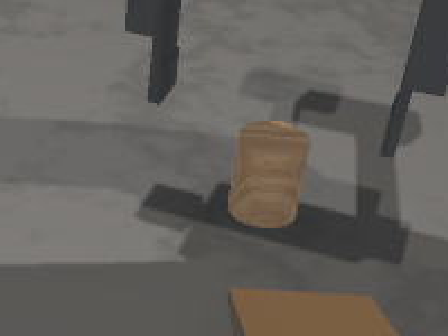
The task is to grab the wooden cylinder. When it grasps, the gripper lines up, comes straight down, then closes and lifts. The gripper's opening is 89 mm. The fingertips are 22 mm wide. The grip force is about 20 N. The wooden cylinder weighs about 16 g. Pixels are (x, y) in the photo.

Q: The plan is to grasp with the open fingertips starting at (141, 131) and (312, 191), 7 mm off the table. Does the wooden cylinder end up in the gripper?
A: No
